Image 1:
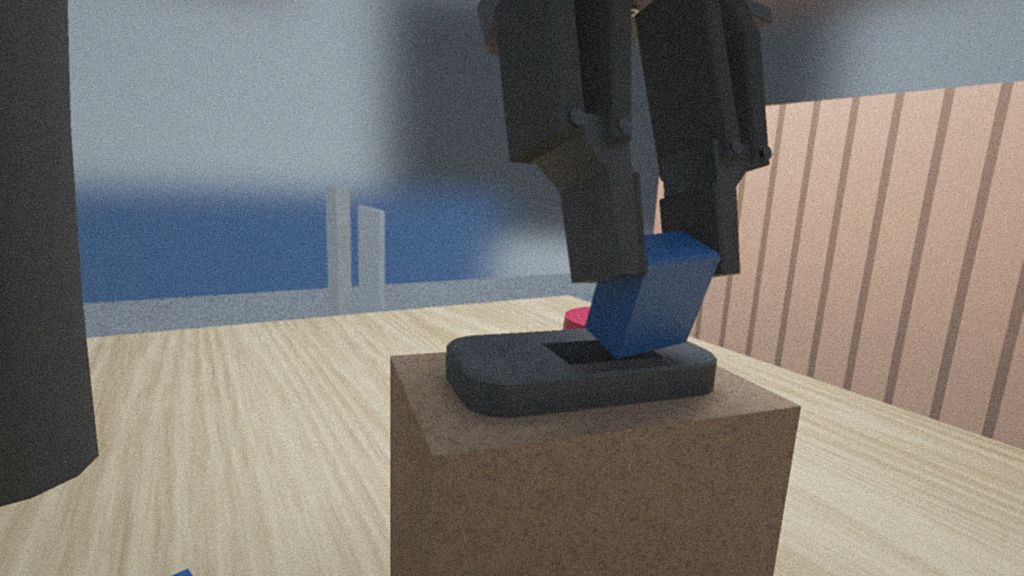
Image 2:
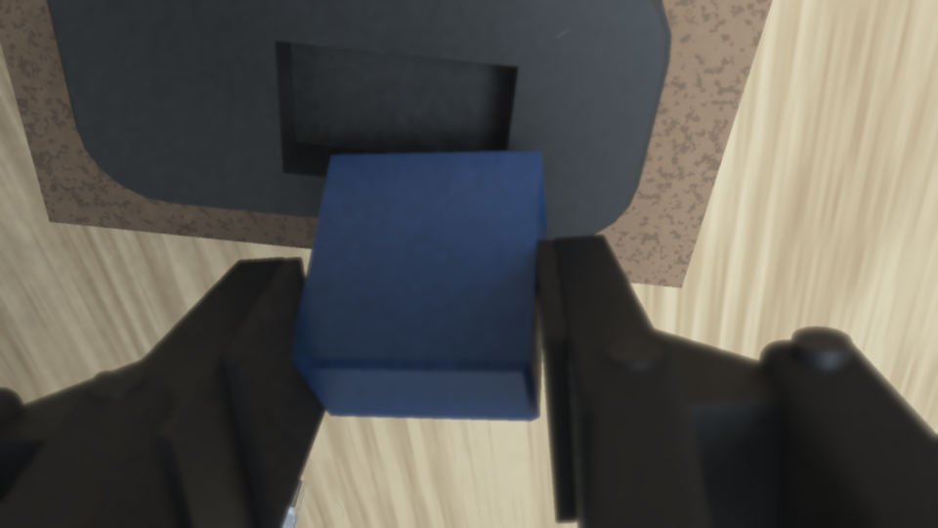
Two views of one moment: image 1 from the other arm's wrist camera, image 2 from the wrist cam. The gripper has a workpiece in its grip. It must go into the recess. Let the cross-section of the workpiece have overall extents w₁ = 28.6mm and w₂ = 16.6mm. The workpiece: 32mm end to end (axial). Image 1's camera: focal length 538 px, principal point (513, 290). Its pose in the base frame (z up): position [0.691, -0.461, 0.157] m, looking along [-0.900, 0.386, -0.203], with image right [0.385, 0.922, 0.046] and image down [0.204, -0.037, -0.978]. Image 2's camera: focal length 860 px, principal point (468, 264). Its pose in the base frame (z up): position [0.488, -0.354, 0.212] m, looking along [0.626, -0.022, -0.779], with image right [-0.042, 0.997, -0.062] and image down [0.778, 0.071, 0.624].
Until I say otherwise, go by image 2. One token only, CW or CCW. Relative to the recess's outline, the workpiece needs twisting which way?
CW
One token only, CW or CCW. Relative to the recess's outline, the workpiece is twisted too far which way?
CCW
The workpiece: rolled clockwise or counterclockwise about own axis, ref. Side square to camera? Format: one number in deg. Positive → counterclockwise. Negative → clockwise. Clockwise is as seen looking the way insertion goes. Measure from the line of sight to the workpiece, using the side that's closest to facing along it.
+13
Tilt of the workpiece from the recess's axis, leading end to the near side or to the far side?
near side
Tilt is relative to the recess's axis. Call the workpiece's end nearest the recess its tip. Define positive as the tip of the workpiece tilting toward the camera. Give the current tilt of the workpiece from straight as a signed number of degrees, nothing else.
19
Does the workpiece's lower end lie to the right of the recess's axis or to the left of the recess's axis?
right
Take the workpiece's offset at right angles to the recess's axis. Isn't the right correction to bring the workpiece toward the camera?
Yes
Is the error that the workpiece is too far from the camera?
Yes
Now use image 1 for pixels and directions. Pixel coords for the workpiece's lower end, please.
(634, 337)
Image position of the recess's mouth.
(601, 350)
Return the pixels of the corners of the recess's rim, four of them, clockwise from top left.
(541, 343), (628, 337), (664, 356), (569, 365)
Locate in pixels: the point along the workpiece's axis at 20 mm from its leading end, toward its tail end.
(653, 282)
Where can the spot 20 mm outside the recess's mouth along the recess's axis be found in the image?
(606, 289)
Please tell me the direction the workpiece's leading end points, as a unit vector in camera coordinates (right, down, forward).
[-0.17, 0.85, 0.49]
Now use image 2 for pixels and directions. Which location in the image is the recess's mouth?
(394, 122)
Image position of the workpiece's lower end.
(444, 184)
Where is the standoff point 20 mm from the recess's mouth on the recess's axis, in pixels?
(373, 201)
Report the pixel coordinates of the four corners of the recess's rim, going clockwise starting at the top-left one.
(274, 40), (518, 66), (501, 195), (283, 172)
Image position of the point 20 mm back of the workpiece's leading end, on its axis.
(429, 307)
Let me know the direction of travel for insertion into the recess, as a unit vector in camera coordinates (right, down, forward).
[0.06, -0.62, 0.78]
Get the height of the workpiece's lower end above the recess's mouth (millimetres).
6
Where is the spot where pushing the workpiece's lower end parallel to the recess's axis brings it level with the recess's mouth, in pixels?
(447, 164)
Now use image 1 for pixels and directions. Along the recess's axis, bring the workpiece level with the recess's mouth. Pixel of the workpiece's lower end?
(633, 354)
